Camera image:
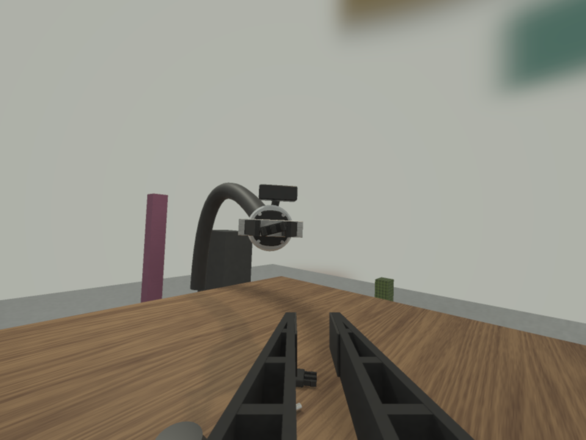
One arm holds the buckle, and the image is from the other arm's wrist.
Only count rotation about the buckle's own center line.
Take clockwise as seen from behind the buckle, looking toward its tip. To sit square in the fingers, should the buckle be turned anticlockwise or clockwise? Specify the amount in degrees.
anticlockwise, 16°
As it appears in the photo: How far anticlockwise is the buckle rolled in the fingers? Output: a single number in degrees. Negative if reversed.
+16
